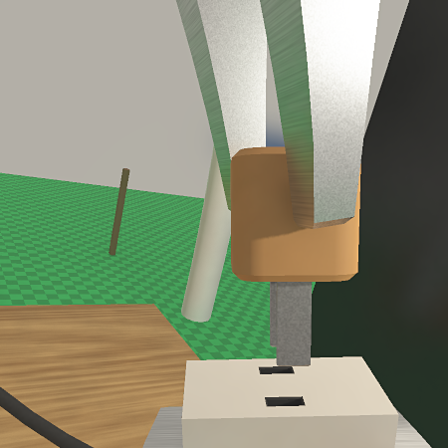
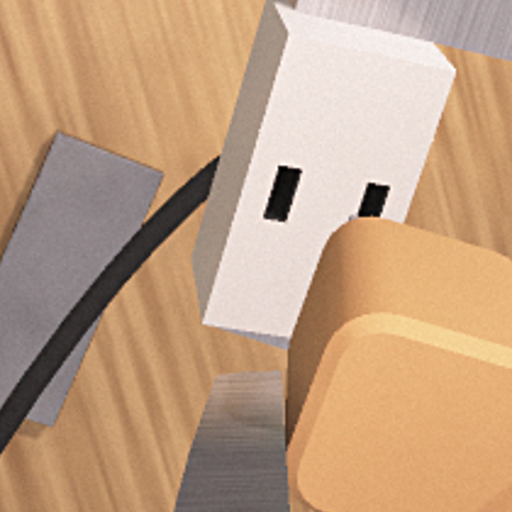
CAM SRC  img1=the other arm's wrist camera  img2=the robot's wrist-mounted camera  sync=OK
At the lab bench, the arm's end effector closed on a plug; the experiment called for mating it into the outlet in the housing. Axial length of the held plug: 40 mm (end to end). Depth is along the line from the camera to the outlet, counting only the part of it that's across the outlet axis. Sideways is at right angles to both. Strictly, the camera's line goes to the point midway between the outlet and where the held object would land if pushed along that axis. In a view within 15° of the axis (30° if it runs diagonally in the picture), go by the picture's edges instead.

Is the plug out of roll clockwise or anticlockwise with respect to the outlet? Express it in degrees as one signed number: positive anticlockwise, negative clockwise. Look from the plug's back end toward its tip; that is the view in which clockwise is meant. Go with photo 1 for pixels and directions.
-2

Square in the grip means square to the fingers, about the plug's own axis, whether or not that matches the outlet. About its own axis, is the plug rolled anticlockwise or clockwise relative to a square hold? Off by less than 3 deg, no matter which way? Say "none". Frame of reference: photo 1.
Clockwise

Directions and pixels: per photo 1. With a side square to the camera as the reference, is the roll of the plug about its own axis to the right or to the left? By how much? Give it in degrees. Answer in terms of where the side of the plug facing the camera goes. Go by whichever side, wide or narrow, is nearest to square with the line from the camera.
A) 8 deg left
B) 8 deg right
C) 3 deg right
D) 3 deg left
B

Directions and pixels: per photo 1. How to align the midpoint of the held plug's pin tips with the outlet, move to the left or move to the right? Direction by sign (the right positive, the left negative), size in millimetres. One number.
-1.5

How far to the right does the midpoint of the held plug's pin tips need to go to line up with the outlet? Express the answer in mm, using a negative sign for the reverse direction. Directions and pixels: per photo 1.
-1.5

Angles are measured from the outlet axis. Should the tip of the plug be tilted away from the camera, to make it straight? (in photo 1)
Yes

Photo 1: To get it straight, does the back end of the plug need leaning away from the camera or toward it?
Toward the camera

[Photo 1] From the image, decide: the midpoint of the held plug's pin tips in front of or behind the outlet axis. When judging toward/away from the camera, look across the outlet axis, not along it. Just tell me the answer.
In front

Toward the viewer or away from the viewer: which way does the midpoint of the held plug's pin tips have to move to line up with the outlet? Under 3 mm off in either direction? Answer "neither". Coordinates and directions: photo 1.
Away

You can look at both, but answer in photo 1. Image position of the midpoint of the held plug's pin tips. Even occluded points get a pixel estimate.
x=288, y=355

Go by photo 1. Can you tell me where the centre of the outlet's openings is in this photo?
x=280, y=384

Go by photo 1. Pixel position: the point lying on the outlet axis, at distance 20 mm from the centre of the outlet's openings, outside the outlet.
x=282, y=302

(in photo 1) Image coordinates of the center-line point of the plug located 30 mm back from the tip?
x=289, y=206

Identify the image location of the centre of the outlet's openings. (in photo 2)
x=326, y=202

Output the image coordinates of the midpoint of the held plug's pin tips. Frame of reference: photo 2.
x=394, y=250

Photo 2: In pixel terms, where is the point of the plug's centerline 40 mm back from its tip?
x=424, y=443

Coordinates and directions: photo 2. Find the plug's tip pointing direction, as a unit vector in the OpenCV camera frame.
[0.02, -0.28, 0.96]

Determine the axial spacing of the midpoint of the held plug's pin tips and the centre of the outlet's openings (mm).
11.3 mm

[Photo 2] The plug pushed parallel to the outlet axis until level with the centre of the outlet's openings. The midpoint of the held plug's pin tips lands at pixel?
x=374, y=208

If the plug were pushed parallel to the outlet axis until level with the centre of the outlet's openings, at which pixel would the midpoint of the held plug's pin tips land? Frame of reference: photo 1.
x=286, y=402

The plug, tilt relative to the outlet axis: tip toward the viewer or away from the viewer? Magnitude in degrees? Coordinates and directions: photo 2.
Away, 8 deg

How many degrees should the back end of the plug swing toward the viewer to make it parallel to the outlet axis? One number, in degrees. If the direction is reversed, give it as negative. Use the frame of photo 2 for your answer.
-8

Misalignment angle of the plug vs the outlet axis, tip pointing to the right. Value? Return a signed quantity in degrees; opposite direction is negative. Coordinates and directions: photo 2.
8

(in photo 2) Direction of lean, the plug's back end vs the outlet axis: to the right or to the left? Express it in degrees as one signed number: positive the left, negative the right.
8
